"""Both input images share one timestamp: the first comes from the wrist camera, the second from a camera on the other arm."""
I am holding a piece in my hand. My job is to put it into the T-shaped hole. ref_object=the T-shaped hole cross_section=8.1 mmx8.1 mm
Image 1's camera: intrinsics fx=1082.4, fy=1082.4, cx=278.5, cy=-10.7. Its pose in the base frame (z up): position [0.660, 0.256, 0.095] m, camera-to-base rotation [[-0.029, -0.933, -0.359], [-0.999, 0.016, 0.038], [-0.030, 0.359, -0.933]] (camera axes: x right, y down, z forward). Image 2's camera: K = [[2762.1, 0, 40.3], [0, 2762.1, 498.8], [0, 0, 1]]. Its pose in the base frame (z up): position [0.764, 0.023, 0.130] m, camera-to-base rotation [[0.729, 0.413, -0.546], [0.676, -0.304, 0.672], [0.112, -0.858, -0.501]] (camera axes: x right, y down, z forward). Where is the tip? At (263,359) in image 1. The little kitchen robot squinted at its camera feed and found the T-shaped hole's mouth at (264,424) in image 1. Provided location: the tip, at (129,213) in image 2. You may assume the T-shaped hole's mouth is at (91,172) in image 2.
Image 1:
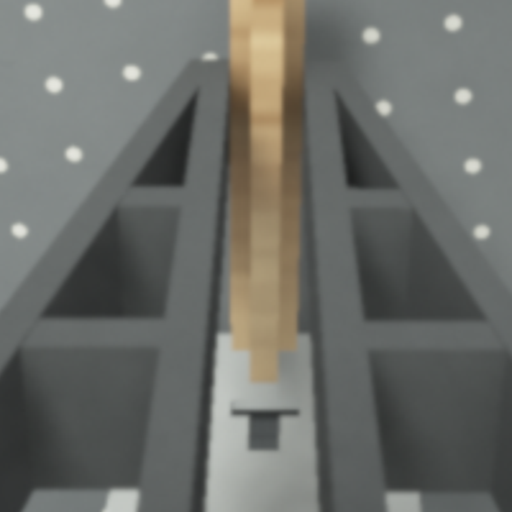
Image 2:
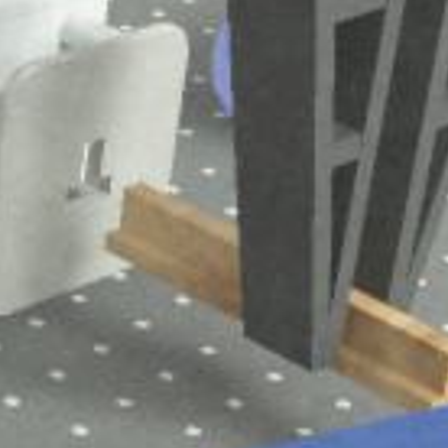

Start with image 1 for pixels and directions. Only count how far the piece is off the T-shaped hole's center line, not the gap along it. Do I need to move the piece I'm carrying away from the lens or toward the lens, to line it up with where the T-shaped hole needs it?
I need to move it toward the lens.

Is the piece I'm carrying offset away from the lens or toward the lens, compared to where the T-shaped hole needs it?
It's offset away from the lens.

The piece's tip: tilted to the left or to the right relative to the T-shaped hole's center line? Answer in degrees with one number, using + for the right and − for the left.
-2

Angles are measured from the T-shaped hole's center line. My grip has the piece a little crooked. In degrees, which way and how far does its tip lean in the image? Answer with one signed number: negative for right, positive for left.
2°
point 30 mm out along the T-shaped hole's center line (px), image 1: (254,196)
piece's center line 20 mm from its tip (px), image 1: (265,208)
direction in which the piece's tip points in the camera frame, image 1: [-0.01, 0.93, 0.36]
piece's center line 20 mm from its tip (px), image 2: (253,277)
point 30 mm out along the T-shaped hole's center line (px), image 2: (284,263)
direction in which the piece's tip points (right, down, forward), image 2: [-0.70, -0.43, 0.57]
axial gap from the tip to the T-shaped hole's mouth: 6.7 mm
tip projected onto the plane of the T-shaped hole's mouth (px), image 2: (88,193)
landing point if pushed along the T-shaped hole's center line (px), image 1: (265,406)

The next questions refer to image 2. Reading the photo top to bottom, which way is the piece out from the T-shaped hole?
Toward the bottom

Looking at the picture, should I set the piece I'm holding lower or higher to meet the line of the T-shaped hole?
higher

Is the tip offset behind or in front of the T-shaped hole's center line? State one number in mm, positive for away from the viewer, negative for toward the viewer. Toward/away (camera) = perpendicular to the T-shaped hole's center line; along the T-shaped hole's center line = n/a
1.3

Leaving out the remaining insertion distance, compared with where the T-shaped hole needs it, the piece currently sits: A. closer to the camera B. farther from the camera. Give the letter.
B
